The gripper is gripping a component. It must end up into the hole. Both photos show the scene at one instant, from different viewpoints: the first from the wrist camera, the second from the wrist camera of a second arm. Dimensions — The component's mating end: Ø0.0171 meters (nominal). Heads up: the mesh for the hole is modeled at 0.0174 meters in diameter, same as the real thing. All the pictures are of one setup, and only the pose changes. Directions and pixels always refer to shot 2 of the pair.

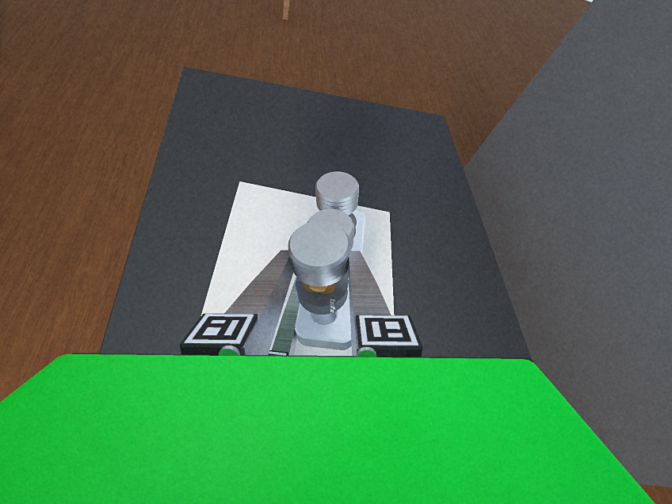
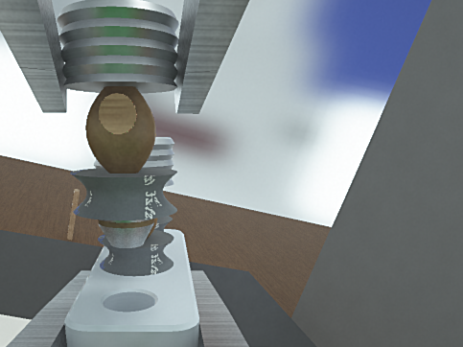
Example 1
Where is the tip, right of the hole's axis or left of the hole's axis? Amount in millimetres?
0 mm
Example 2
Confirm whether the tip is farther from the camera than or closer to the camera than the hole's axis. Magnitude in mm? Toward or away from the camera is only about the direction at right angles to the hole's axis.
0 mm

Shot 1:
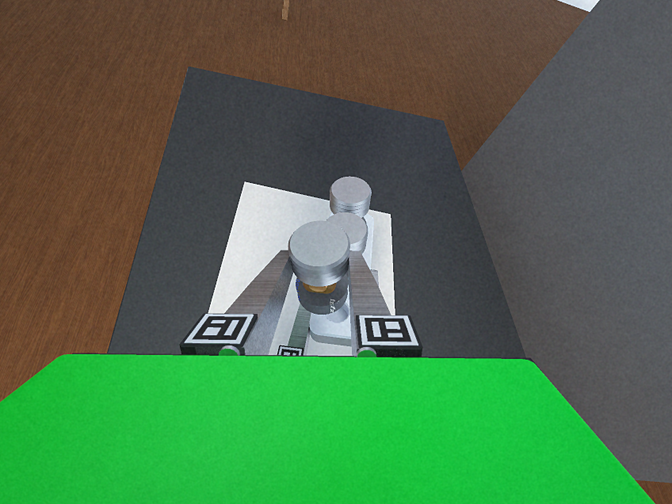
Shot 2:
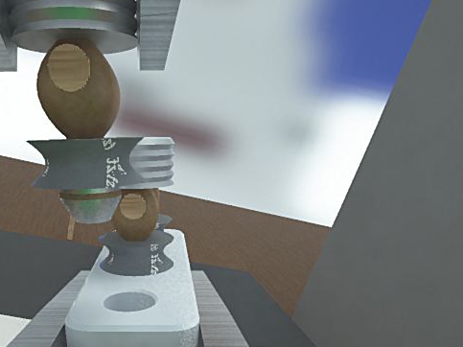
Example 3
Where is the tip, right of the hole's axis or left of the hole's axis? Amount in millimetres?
left, 10 mm
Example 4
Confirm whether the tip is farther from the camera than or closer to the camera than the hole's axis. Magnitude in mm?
closer, 6 mm
